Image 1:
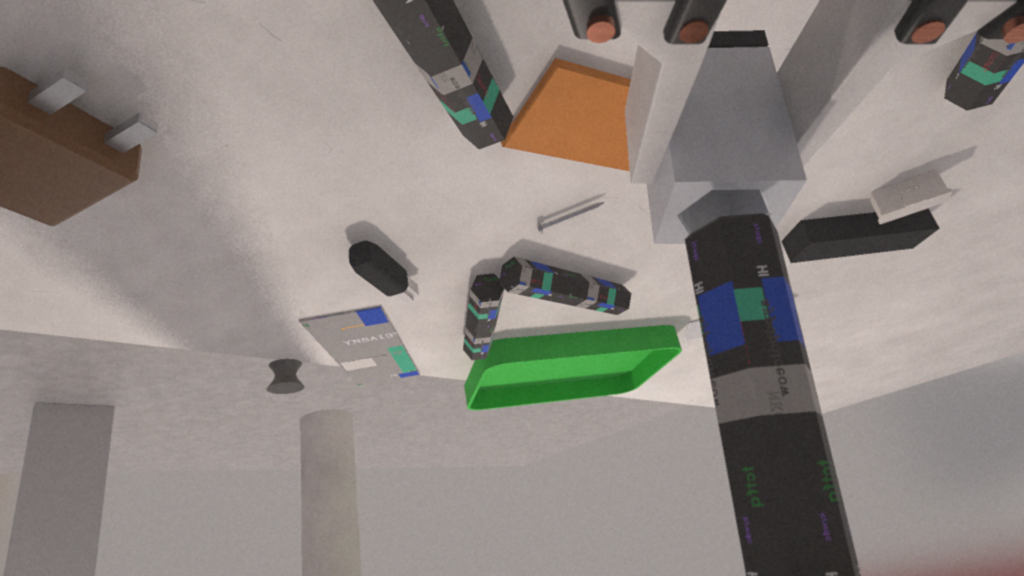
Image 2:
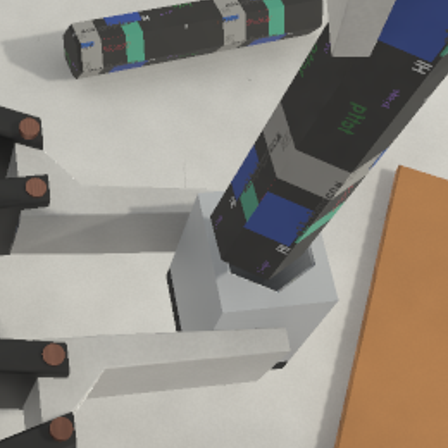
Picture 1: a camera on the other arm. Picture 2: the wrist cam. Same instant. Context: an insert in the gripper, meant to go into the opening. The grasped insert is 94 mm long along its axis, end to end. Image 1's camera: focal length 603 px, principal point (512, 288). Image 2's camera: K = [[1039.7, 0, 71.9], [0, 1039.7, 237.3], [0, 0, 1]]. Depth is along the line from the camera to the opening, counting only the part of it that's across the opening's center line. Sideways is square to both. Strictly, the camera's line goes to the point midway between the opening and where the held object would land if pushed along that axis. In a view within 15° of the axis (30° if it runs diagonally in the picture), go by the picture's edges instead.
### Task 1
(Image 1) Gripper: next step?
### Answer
Tilt the insert's back end 9° toward the viewer, pivoting on its leading end. Shift the insert 1 mm to the left and 5 mm away from the viewer. Then slide it straight in.
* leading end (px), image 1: (730, 230)
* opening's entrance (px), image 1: (724, 214)
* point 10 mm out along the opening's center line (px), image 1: (731, 252)
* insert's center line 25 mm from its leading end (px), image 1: (754, 343)
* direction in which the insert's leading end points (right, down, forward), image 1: [-0.07, -0.94, 0.34]
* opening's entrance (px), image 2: (267, 245)
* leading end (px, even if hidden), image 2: (253, 239)
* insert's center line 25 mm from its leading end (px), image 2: (300, 171)
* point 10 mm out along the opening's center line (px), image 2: (278, 225)
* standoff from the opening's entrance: 7 mm
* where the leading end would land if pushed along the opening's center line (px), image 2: (245, 254)
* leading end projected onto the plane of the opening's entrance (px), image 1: (724, 202)
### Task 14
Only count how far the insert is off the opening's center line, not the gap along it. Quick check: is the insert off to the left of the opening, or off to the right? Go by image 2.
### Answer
It's off to the left.
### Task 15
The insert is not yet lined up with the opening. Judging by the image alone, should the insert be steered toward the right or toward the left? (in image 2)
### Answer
Toward the right
